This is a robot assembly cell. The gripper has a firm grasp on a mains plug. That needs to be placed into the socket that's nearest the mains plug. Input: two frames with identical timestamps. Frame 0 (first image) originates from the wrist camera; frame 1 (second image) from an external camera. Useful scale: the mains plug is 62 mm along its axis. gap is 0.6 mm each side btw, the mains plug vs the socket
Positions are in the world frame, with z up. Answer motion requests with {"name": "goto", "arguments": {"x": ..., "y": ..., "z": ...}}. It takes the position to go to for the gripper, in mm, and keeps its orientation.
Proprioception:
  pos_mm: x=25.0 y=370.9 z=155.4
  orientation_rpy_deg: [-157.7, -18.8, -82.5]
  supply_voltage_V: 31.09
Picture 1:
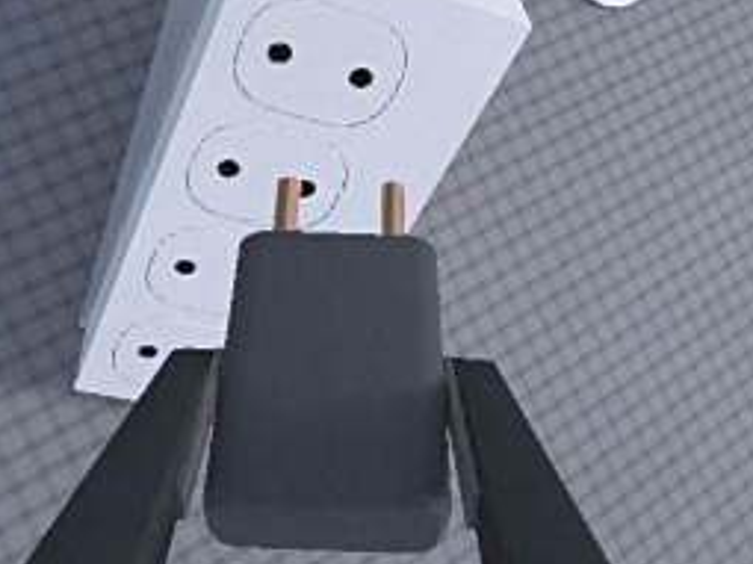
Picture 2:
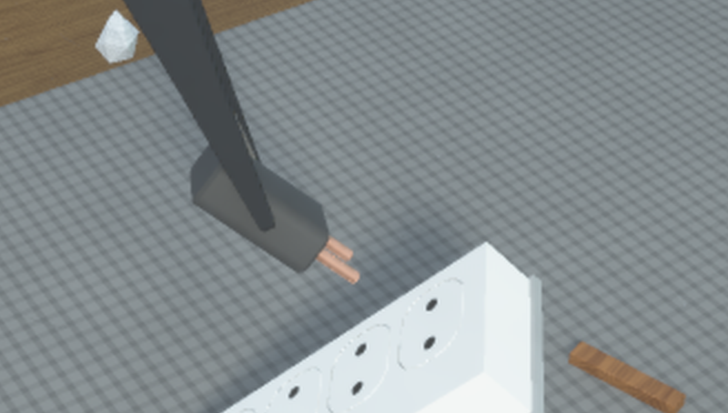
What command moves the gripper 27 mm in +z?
{"name": "goto", "arguments": {"x": 25.0, "y": 370.9, "z": 182.4}}
